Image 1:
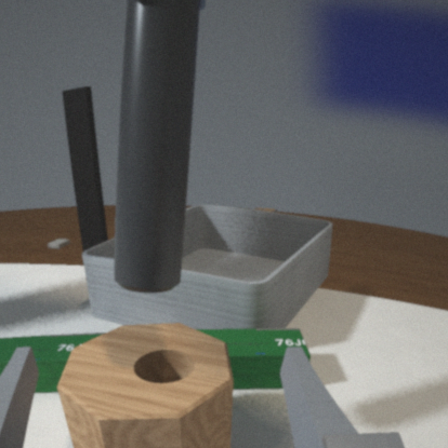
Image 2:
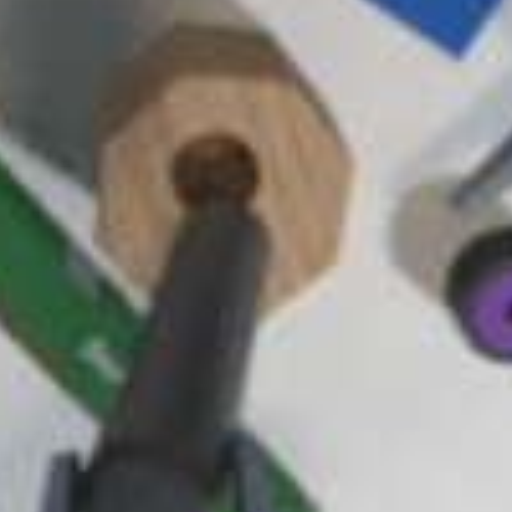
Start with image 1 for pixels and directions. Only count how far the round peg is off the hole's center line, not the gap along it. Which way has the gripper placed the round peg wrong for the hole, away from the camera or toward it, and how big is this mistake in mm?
Away from the camera, 3.1 mm.
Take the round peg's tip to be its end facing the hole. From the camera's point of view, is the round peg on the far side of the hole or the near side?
The far side
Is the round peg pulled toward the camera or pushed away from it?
pushed
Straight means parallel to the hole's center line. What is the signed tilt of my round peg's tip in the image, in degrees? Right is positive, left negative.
-7°
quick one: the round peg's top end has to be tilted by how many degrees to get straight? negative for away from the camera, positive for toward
+6°
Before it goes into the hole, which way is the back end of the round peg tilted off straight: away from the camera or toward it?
The back end is tilted 6° away from the camera.
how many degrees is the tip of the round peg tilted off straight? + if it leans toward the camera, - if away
+6°
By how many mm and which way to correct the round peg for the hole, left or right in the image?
3.5 mm right
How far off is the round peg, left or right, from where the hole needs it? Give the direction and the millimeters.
3.5 mm left
